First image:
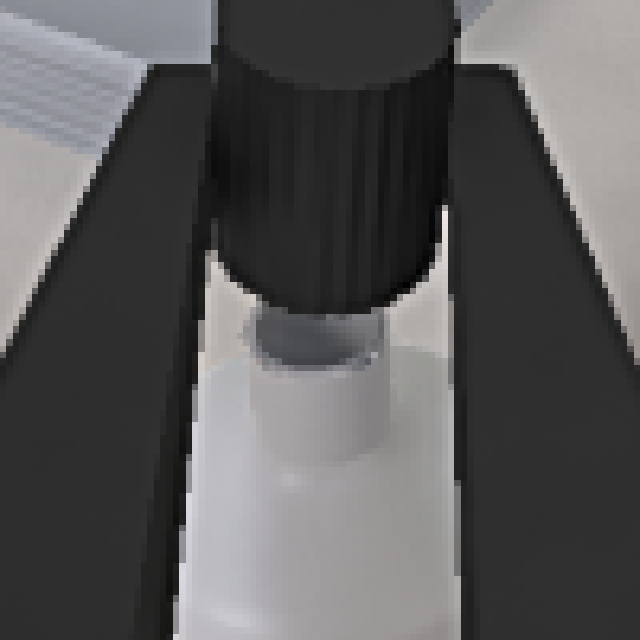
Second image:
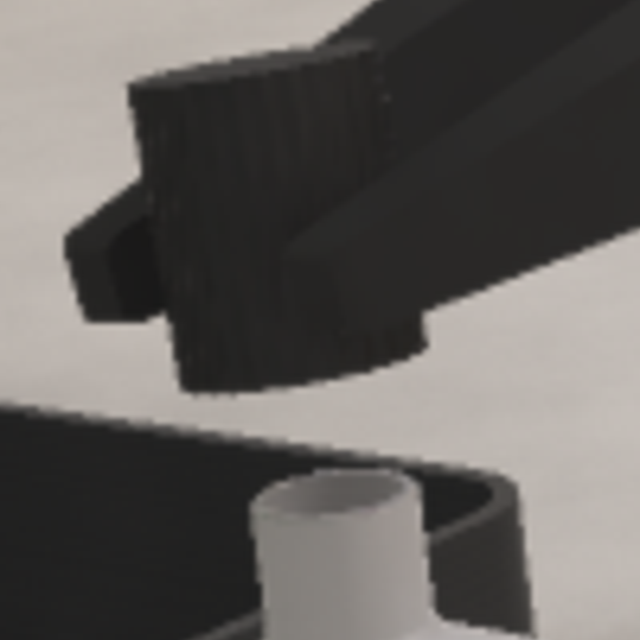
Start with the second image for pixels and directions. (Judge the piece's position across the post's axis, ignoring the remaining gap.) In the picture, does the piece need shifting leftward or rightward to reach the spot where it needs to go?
It needs shifting rightward.
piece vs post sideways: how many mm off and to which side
1 mm, left
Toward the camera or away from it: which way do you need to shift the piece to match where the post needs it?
Toward
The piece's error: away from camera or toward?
Away from the camera.
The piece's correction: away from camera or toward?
Toward the camera.
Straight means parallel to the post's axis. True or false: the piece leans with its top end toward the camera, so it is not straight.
False
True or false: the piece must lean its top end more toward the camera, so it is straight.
True
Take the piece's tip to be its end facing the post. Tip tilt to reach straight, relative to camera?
6° away from the camera.
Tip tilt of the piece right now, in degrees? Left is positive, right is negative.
-2°
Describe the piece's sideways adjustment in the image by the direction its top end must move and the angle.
Right, 2°
